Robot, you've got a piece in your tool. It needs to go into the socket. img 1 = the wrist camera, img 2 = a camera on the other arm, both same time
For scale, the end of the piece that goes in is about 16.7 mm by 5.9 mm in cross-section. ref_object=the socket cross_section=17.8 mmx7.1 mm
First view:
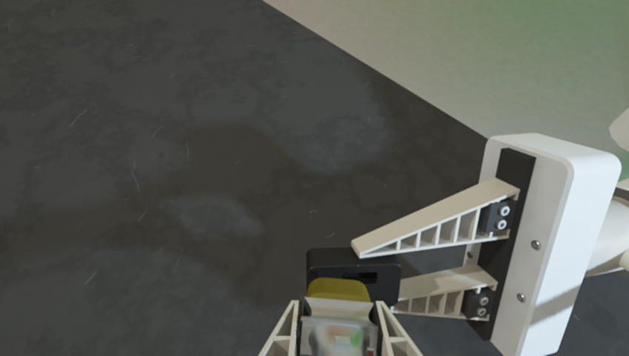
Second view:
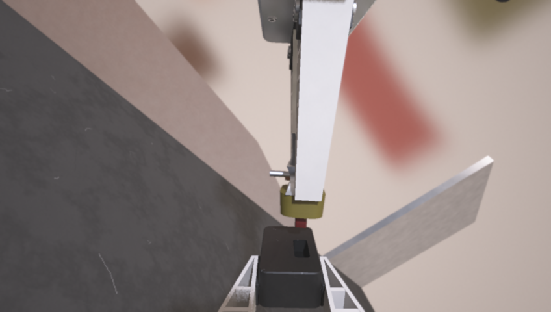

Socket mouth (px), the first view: (359, 278)
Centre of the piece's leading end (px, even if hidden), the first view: (336, 289)
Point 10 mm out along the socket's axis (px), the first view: (363, 292)
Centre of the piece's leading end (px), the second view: (300, 222)
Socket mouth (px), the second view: (301, 248)
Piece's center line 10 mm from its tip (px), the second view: (301, 203)
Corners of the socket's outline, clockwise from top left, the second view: (292, 239), (306, 239), (310, 257), (294, 257)
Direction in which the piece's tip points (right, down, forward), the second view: [-0.05, 1.00, 0.08]
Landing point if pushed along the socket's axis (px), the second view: (300, 236)
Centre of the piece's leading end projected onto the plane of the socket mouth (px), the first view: (334, 278)

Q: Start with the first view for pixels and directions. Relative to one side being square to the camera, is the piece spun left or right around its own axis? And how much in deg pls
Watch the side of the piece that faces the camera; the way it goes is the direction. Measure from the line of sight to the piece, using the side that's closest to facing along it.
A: 9° right

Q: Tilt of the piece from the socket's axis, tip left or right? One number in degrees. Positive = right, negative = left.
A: 4

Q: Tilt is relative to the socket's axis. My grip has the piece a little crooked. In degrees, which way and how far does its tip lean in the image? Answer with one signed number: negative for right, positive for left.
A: -4°

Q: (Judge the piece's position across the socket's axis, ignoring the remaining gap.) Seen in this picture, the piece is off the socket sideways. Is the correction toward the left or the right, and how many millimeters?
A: Toward the right, 12.2 mm

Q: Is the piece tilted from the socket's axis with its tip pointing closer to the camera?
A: No

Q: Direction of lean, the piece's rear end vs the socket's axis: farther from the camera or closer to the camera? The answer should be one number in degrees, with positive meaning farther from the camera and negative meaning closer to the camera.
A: -3

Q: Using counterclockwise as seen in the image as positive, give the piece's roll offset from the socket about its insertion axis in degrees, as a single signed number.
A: -4

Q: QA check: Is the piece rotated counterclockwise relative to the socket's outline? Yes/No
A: No

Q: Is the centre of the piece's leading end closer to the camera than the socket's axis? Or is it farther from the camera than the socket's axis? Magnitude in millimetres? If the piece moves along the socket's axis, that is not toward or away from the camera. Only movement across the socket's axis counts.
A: 3.3 mm closer

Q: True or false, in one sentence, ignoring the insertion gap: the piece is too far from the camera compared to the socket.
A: False, it is not too far from the camera.

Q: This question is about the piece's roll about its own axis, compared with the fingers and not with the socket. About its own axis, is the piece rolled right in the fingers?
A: Yes

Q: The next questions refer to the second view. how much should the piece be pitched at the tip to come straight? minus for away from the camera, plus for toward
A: -5°

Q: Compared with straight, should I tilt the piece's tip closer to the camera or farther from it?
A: Farther from the camera.
